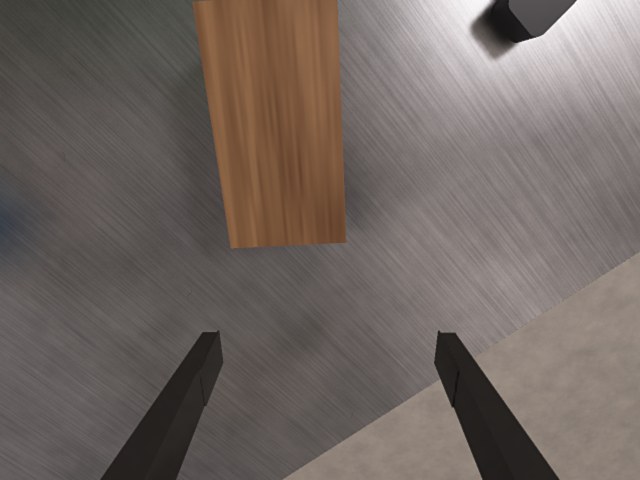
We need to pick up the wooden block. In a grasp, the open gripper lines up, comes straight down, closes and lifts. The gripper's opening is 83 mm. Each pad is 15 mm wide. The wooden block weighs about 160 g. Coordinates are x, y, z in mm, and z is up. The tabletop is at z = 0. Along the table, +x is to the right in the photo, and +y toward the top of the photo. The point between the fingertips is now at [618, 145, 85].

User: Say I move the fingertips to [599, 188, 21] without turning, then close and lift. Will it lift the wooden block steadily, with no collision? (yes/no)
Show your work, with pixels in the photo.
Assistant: Open fingertips: [210, 197] and [374, 196]
Their height above the table: 21 mm
Way in: clear.
The fingers overlap it by 42 mm from their tips.
Width at the pads: 47 mm
Once gripped, the pads press on it head-on.
Weight: about 160 g
Center of mass: [286, 128], 34 mm horizontally from the middle of where it's gripped
The pads can hold that.
Answer: yes
